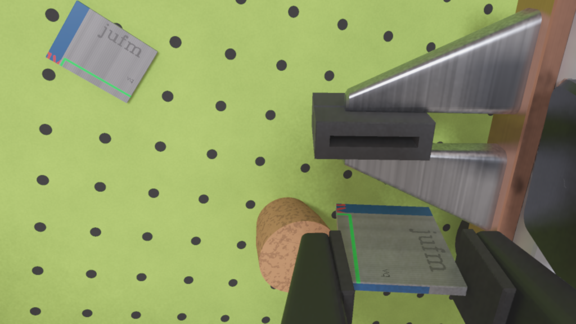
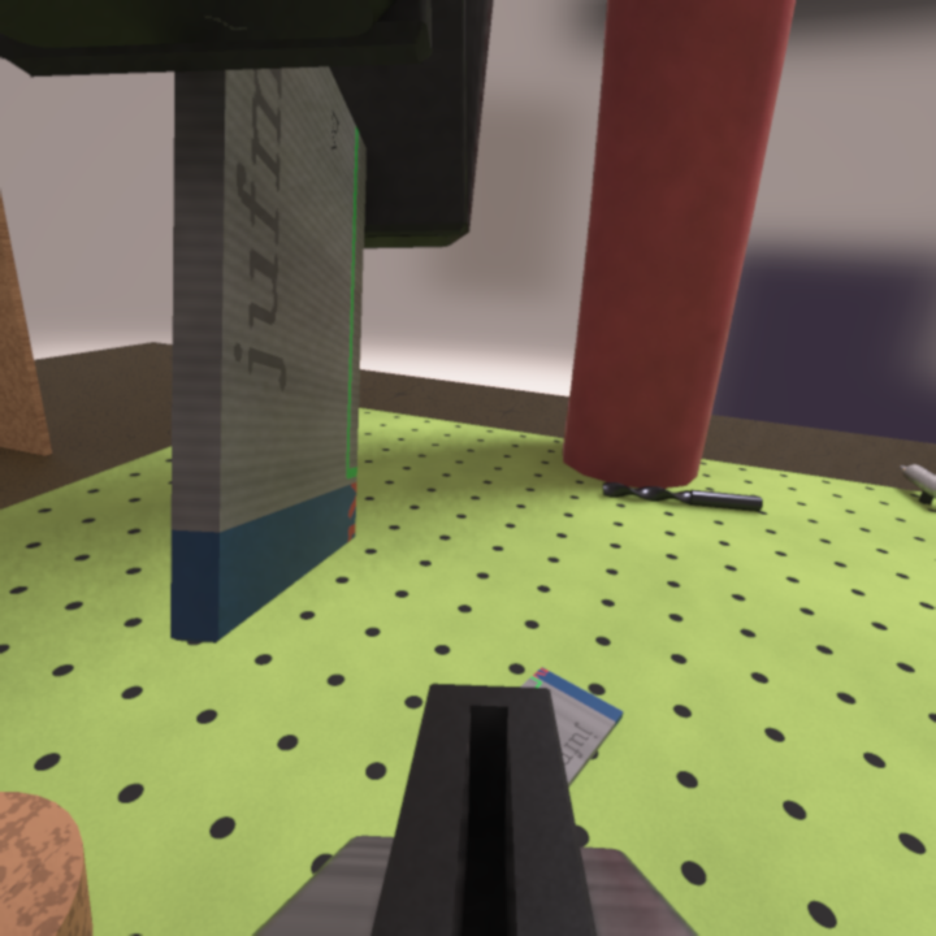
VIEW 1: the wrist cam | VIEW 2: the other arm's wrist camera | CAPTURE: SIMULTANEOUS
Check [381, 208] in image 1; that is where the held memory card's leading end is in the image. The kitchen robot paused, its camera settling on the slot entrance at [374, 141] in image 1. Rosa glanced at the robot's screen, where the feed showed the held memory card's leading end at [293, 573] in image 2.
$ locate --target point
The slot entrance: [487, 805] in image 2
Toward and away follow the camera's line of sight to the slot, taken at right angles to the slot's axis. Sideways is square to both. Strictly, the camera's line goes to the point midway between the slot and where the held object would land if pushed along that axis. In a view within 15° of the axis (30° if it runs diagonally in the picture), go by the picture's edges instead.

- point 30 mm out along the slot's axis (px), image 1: [396, 191]
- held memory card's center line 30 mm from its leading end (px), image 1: [401, 282]
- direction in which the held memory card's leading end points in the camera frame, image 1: [0.06, -0.40, 0.92]
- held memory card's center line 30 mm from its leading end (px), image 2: [303, 82]
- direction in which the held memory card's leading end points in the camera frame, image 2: [-0.04, 1.00, 0.07]
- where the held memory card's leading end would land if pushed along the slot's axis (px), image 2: [297, 802]
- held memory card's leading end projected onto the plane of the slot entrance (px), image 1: [372, 181]
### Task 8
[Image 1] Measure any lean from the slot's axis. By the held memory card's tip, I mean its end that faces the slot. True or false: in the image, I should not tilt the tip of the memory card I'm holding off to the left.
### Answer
False
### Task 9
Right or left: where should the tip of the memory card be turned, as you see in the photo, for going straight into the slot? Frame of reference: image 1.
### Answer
left
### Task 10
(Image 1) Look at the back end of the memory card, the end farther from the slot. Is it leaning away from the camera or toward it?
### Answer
Toward it
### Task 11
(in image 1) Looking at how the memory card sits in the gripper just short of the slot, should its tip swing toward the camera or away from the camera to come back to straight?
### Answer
Its tip should swing 2° toward the camera.
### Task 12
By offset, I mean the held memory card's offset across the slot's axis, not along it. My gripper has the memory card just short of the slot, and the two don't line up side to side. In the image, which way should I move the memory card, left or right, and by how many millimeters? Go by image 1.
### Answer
Right, 4.6 mm
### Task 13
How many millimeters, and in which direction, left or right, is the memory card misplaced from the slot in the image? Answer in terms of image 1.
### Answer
4.6 mm, left
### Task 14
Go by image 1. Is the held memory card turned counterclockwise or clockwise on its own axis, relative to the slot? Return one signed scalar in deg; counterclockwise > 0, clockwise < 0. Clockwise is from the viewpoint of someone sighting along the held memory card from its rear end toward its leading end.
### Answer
0
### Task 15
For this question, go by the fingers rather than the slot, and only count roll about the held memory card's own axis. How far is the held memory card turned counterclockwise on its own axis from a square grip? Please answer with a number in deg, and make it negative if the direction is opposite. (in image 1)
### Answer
0
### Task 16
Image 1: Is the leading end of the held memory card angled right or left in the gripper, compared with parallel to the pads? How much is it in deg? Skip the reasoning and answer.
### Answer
right, 5°
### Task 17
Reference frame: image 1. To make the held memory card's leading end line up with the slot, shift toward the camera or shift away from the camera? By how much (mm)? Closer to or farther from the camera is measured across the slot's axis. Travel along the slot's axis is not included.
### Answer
toward, 11.8 mm
